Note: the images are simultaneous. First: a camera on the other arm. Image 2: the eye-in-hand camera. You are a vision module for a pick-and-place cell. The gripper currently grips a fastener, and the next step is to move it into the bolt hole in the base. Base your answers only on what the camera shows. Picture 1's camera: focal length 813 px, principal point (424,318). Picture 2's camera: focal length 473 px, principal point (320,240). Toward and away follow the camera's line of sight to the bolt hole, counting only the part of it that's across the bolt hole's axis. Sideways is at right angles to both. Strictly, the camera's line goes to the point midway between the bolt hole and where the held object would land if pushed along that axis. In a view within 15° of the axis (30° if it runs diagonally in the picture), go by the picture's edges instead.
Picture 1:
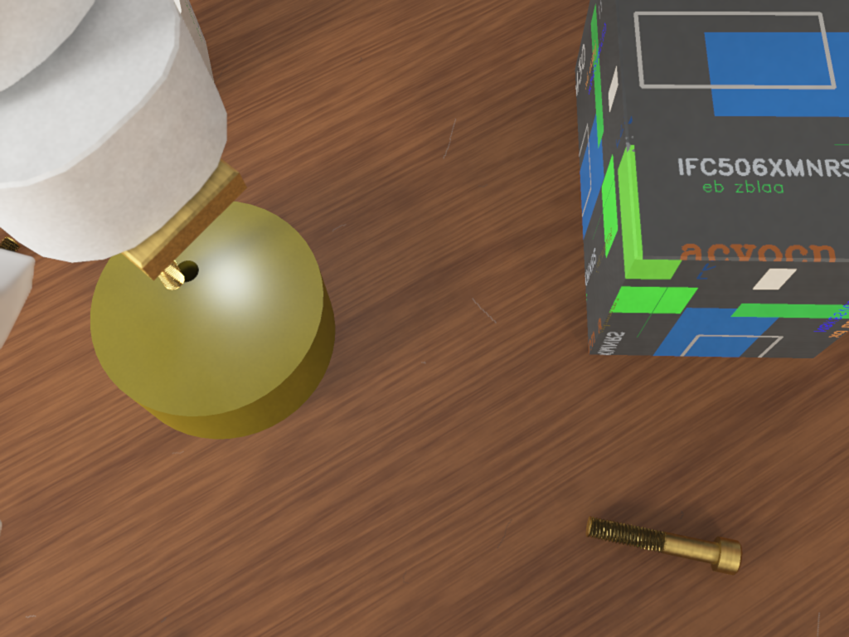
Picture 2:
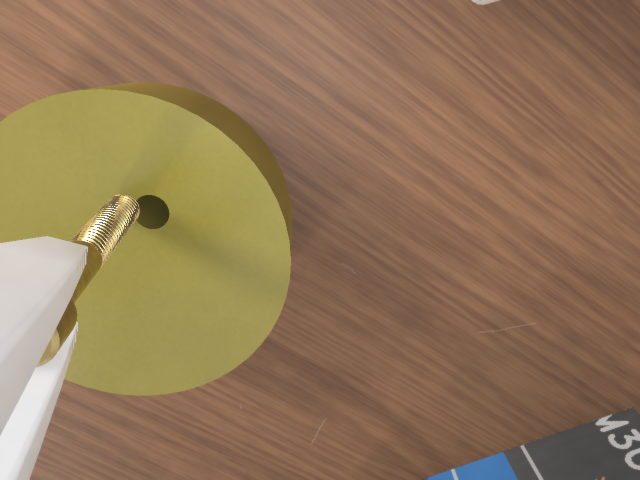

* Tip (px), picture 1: (173,280)
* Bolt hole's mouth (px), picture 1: (186,271)
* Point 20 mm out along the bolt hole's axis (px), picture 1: (164,238)
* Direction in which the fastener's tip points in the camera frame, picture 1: [-0.05, 0.36, 0.93]
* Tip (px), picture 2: (124,208)
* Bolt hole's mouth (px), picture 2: (151,212)
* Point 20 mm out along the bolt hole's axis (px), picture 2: (113,251)
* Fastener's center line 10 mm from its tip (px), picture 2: (106,229)
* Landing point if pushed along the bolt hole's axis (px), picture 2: (127,206)
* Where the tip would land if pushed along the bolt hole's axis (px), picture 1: (175,282)

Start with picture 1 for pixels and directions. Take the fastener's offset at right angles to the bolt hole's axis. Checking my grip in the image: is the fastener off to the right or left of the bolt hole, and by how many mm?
Left, 4.5 mm

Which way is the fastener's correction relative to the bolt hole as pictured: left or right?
Right

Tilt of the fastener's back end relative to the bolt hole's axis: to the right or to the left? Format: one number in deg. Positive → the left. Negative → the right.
-3

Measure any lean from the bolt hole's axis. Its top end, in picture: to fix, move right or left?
left

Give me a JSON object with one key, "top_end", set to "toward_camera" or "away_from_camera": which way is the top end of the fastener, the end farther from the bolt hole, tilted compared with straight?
{"top_end": "toward_camera"}

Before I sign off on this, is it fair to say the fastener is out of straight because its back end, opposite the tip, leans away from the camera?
No

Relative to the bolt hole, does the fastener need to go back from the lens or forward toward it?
Back from the lens, 0.9 mm.

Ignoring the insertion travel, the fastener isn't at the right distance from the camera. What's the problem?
It's too close to the camera.

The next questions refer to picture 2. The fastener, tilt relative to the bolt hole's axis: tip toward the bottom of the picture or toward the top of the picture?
Up
